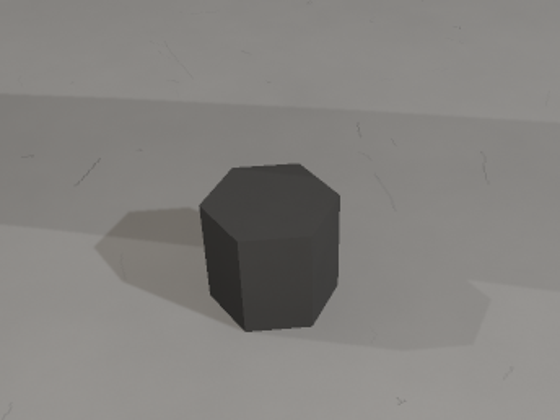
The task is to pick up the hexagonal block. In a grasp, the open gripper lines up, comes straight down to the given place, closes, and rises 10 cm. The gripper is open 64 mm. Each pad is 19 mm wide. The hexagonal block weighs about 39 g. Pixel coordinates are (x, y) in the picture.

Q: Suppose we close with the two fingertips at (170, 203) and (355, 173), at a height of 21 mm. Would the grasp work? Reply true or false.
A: false
